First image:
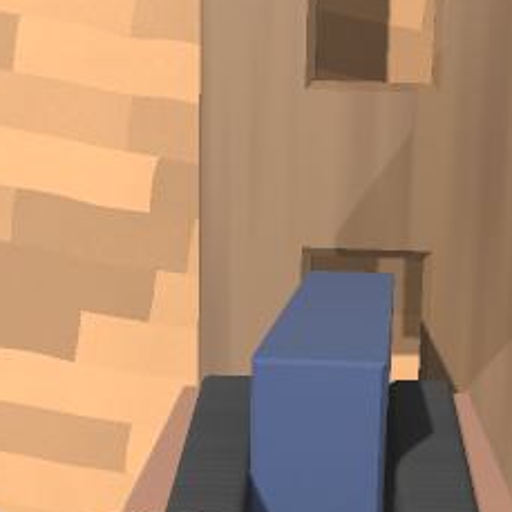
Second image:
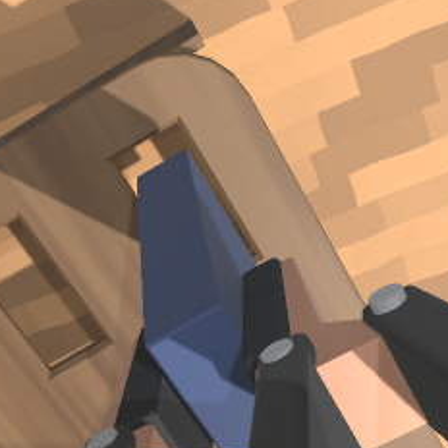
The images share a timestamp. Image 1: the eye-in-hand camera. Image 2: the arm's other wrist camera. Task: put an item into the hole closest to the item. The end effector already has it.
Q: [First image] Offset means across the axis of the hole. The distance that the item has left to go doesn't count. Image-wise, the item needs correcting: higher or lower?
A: Lower
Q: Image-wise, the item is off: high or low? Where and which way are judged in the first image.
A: High
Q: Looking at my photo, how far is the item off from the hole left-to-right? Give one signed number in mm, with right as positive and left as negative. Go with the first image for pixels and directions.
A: -1.9 mm
